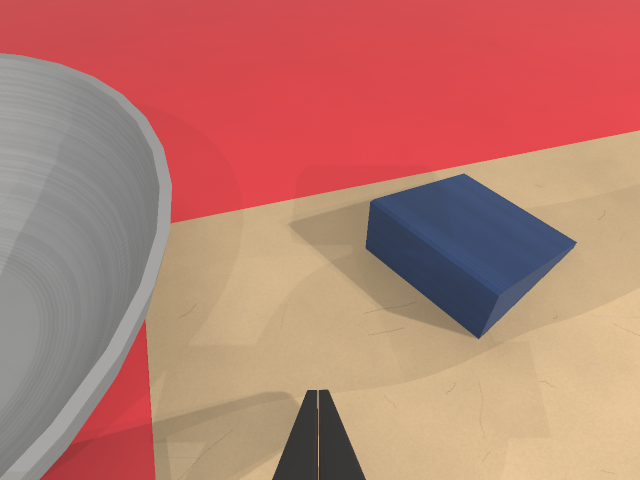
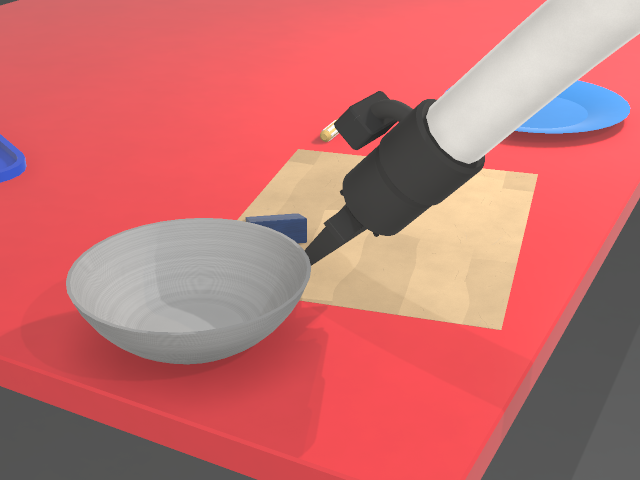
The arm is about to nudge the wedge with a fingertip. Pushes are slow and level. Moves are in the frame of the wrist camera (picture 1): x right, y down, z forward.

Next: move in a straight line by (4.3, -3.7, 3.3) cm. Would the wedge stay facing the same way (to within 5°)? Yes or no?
Yes

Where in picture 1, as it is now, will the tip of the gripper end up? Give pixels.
(444, 267)

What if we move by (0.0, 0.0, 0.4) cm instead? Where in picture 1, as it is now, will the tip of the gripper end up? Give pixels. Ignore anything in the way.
(318, 402)

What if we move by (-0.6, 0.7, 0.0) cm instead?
(294, 432)

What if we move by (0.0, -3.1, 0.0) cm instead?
(318, 294)

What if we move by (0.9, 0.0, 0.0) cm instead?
(351, 407)
